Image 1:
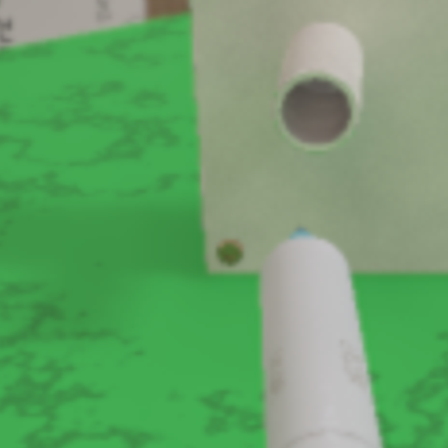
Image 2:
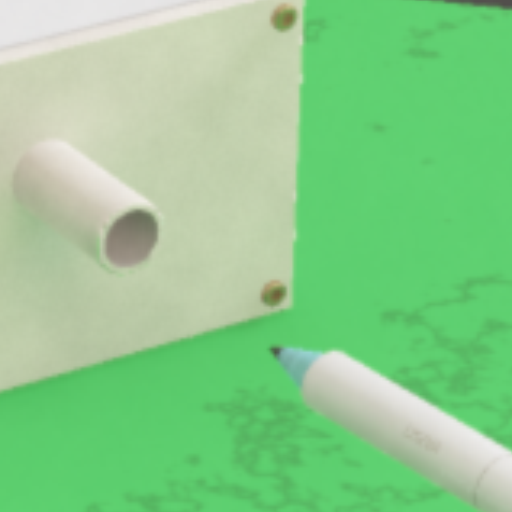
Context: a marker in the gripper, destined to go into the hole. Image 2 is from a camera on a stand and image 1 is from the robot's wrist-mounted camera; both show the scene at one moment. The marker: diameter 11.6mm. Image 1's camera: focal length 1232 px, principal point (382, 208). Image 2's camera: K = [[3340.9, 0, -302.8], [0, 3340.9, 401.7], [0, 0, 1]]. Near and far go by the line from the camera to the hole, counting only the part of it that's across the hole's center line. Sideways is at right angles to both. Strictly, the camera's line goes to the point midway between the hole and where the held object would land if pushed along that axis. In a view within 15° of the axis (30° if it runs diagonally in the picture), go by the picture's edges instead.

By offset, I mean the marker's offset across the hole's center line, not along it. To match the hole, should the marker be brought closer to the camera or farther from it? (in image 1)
Closer
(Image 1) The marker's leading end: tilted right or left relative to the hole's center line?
left
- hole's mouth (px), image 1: (316, 111)
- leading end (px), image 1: (300, 230)
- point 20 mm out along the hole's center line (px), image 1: (310, 150)
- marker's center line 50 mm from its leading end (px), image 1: (320, 420)
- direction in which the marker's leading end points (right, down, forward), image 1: [-0.10, -0.39, 0.92]
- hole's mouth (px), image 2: (131, 238)
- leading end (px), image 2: (271, 348)
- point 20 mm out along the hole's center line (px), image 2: (186, 278)
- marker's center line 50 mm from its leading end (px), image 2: (456, 458)
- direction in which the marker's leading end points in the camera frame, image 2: [-0.52, -0.40, 0.75]
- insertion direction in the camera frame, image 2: [-0.43, -0.43, 0.80]
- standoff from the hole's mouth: 49.3 mm
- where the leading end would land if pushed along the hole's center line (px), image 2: (132, 245)
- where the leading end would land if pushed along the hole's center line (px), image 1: (317, 120)
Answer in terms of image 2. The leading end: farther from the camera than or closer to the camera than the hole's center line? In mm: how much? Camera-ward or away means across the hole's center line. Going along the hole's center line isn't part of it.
farther, 1.2 mm
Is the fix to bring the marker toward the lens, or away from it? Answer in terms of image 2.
Toward the lens, 1.2 mm.
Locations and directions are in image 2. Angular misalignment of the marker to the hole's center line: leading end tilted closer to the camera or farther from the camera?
closer
